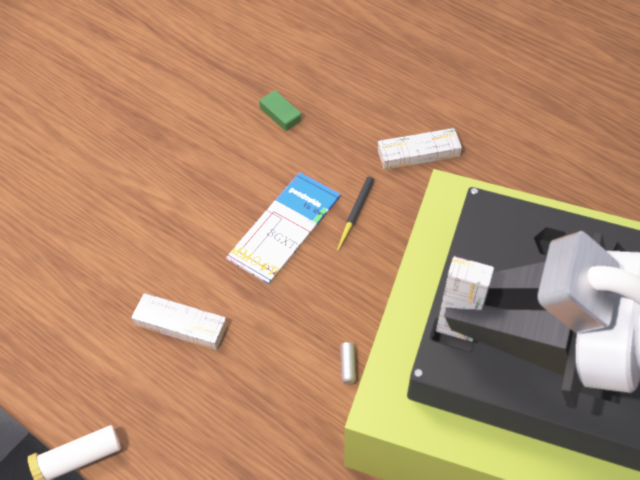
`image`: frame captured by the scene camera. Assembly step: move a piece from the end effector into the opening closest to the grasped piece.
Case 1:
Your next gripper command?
It's lined up and straight, so slide it straight in.
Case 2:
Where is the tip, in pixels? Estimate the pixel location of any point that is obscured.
[456, 327]
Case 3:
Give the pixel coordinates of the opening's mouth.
[454, 334]
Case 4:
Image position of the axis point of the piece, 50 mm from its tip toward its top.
[465, 293]
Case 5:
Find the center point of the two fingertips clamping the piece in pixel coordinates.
[451, 304]
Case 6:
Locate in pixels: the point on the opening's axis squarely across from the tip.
[456, 327]
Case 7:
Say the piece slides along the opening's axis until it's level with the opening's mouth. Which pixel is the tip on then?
[454, 334]
